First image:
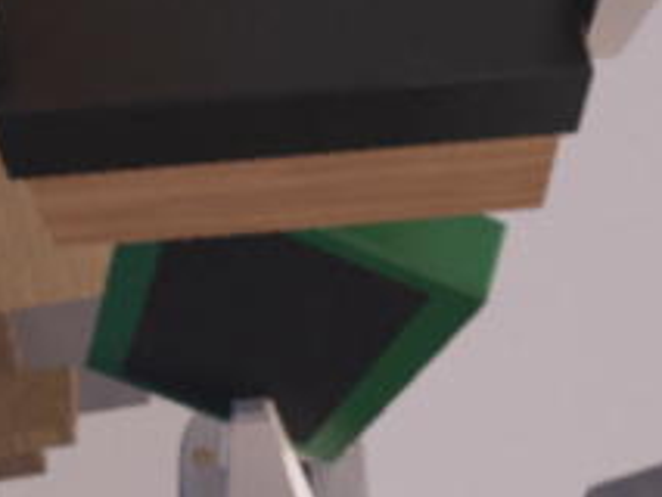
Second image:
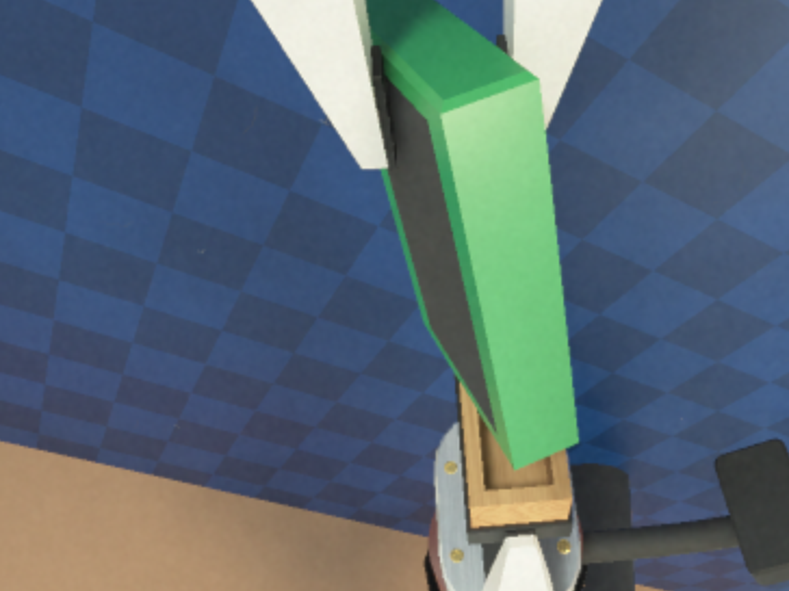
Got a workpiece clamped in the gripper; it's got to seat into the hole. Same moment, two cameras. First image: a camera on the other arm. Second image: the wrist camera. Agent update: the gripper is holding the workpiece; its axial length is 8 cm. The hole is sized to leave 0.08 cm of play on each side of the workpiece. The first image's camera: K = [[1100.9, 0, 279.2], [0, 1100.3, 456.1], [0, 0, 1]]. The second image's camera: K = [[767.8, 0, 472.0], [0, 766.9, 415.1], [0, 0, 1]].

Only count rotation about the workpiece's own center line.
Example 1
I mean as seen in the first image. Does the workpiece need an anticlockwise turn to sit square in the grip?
Yes
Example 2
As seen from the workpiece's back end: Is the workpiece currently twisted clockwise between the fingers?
No
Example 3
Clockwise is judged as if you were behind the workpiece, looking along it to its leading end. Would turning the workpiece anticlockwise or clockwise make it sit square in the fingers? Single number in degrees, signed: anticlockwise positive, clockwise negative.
-19
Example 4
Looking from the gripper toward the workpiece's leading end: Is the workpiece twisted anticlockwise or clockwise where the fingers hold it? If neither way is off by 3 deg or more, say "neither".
Anticlockwise
